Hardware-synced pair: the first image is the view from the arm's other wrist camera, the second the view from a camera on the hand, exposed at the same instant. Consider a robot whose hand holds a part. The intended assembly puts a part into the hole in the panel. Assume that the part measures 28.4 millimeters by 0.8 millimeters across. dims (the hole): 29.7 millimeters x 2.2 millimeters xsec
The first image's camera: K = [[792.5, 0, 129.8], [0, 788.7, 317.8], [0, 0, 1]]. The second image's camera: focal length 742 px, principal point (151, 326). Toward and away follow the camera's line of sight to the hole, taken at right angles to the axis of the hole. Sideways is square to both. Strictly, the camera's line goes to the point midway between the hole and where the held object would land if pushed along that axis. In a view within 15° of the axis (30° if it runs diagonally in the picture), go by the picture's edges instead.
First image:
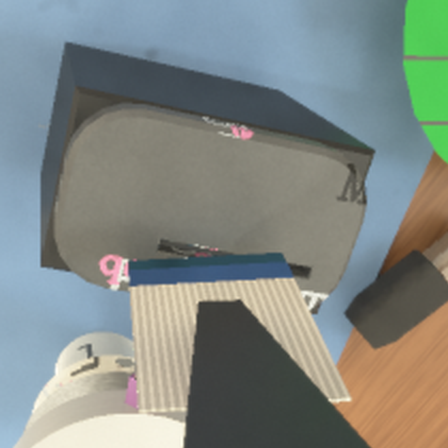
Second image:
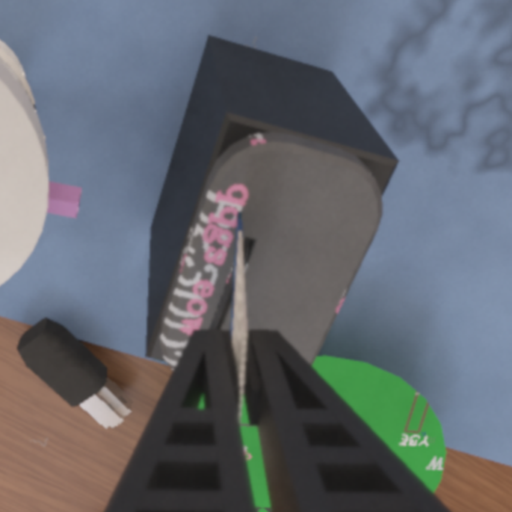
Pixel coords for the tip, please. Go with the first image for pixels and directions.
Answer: (204, 258)
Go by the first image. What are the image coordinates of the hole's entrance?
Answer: (236, 259)
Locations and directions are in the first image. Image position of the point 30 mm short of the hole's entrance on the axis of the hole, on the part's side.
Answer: (279, 331)
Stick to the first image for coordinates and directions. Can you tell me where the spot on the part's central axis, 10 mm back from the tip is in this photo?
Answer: (211, 283)
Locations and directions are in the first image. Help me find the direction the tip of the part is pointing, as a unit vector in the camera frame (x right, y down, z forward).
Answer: [-0.03, -0.50, 0.87]
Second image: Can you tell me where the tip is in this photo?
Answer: (235, 280)
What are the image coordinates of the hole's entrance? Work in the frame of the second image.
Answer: (225, 302)
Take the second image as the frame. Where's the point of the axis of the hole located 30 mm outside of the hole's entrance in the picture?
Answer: (237, 394)
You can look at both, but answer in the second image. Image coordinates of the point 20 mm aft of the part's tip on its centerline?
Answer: (236, 329)
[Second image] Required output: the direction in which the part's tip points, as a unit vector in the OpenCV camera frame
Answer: [0.09, -0.48, 0.87]
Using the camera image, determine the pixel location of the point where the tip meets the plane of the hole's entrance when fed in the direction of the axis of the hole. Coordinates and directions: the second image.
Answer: (234, 276)
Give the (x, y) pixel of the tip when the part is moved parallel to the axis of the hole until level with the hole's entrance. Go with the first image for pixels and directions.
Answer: (203, 255)
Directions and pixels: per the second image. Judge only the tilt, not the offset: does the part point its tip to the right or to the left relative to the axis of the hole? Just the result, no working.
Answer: Right
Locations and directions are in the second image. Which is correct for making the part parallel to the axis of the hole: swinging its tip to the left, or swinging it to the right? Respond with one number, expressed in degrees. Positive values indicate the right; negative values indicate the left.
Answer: -3
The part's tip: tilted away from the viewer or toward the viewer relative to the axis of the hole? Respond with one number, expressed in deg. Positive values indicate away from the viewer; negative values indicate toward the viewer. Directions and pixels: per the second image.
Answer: 5
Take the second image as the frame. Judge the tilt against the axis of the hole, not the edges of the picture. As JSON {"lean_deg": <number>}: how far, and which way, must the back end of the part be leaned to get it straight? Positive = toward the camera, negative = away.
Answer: {"lean_deg": -5}
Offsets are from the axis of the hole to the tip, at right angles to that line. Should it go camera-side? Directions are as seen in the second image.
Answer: No.
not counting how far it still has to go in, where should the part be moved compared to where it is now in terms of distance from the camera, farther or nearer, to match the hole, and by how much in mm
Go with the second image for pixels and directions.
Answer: farther, 5.8 mm
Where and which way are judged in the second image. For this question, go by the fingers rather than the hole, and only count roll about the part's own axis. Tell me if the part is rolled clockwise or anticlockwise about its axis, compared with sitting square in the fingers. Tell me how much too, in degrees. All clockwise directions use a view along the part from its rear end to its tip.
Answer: 0 deg
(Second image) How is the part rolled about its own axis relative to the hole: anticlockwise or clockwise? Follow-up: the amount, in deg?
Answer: 16 deg anticlockwise
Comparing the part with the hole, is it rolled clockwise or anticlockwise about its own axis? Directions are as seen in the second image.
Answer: Anticlockwise
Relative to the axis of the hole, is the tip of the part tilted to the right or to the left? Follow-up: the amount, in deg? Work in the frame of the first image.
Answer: 5 deg right
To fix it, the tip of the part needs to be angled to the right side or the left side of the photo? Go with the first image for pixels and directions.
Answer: It needs to be angled to the left side.
